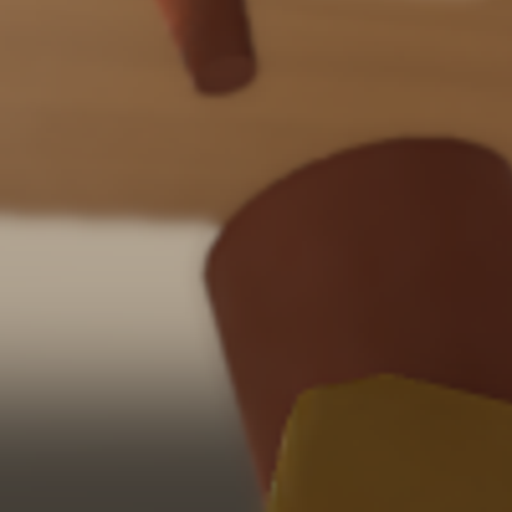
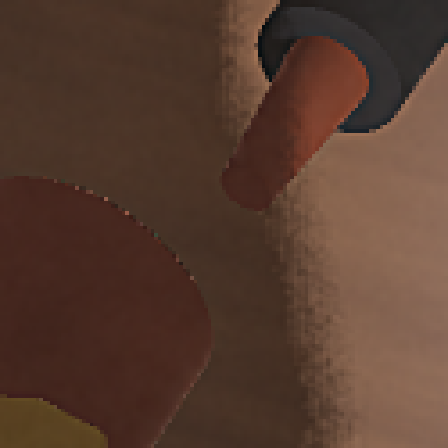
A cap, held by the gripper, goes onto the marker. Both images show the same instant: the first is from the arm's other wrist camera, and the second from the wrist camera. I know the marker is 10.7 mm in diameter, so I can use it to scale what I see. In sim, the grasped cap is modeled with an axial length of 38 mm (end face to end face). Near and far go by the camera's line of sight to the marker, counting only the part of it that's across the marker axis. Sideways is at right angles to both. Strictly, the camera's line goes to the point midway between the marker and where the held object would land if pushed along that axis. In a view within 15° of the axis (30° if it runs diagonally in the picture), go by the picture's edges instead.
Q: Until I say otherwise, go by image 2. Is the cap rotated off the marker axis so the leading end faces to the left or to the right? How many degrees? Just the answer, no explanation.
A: 0°
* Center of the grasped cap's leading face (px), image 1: (364, 230)
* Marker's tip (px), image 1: (225, 76)
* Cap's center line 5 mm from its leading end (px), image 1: (394, 320)
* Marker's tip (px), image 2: (245, 189)
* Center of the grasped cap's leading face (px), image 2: (90, 280)
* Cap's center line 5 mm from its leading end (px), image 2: (39, 349)
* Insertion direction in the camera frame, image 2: [0.45, -0.58, 0.68]
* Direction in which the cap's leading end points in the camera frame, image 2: [0.45, -0.58, 0.68]
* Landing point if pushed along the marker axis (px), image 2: (179, 161)
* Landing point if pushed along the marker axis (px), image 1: (311, 70)
